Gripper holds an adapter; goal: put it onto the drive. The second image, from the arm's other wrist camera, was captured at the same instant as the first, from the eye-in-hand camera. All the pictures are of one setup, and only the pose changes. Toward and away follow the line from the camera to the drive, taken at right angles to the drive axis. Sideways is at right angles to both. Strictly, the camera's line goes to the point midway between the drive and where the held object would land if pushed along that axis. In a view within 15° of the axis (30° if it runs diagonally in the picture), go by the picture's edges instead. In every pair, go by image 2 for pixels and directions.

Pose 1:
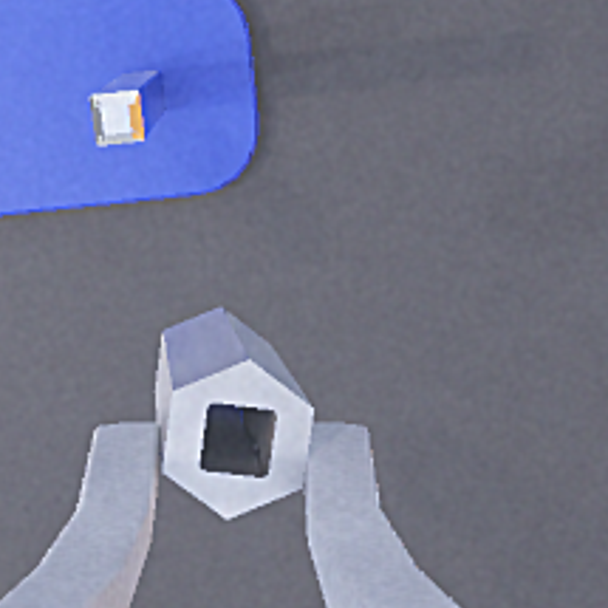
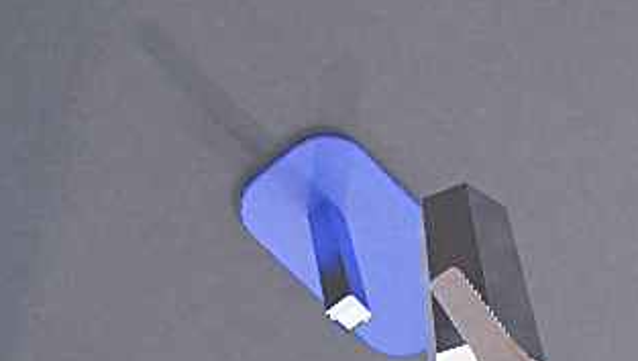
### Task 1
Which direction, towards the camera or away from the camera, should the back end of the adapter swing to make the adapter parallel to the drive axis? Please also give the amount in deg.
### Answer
Away, 3.3°

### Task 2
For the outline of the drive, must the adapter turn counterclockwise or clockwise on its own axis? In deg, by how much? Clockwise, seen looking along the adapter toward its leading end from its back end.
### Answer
Counterclockwise, 14.5°

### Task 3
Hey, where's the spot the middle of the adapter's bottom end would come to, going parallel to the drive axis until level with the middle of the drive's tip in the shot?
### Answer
(447, 192)

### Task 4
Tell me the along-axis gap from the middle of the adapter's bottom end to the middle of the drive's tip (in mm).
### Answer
10.3 mm

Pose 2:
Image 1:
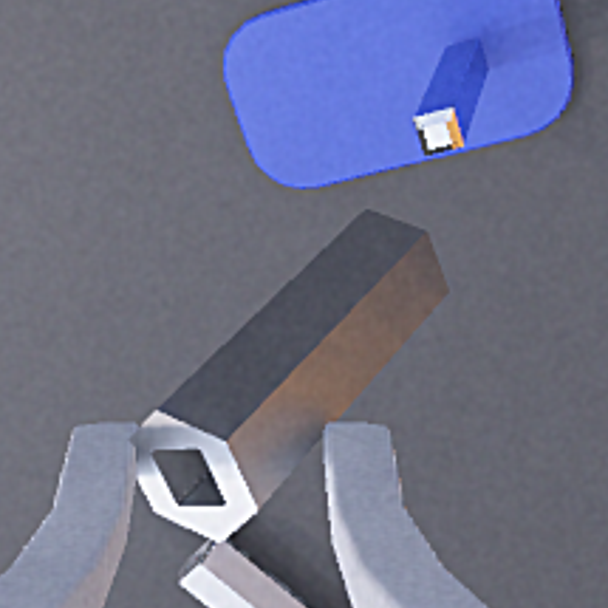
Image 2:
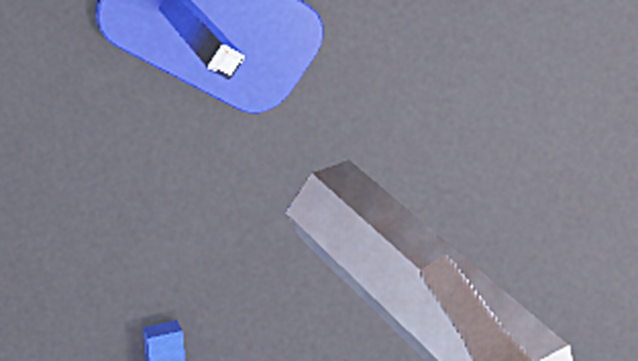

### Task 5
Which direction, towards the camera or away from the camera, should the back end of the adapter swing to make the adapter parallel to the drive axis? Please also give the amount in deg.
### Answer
Towards, 17.6°

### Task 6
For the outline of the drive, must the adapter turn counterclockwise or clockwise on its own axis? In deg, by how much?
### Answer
Clockwise, 3.4°

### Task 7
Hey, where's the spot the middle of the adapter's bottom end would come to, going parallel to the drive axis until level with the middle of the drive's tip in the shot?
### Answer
(214, 69)

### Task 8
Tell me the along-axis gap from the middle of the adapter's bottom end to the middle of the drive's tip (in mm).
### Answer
53.5 mm
